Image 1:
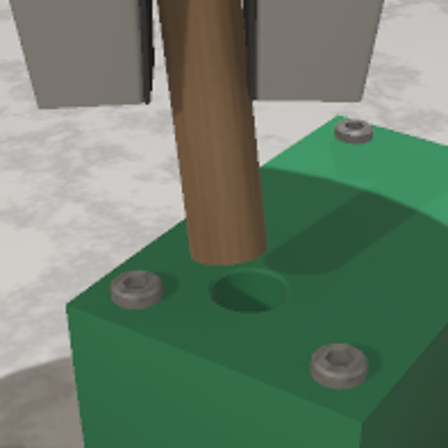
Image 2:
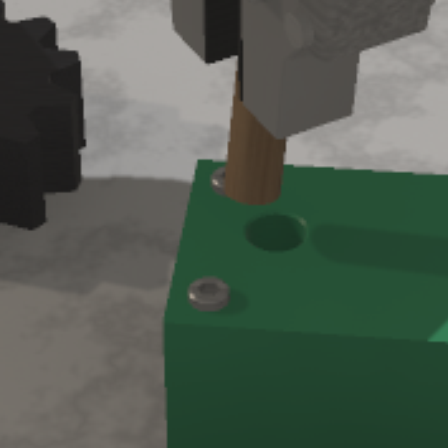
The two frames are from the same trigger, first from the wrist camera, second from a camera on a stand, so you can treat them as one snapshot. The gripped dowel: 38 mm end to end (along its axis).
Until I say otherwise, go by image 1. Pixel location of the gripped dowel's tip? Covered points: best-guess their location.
(228, 250)

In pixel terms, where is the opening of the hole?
(249, 289)

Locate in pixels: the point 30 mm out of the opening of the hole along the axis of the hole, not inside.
(251, 24)

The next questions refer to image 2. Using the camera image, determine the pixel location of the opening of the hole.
(276, 230)

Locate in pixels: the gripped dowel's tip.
(251, 190)

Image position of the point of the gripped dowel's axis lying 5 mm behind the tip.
(255, 158)

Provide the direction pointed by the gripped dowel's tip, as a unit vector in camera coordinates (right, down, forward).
[-0.09, 0.89, 0.44]

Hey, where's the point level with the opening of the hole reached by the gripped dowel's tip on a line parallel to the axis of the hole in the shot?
(252, 227)

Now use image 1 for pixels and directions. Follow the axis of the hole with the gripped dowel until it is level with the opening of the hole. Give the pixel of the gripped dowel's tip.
(229, 302)

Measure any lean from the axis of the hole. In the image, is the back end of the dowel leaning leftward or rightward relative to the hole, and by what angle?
Leftward, 6°

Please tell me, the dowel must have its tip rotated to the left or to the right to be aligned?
To the left.

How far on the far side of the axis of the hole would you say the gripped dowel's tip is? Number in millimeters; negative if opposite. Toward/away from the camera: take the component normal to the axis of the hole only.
-2.6

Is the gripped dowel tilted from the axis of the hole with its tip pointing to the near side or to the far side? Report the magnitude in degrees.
near side, 10°

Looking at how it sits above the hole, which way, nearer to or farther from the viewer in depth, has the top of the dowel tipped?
Away from the viewer

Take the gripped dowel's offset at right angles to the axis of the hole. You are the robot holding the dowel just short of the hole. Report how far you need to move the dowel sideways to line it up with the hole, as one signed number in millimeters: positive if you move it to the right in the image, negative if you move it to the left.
+2.2 mm

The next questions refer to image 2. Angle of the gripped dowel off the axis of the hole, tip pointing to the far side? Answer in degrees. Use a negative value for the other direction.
-10
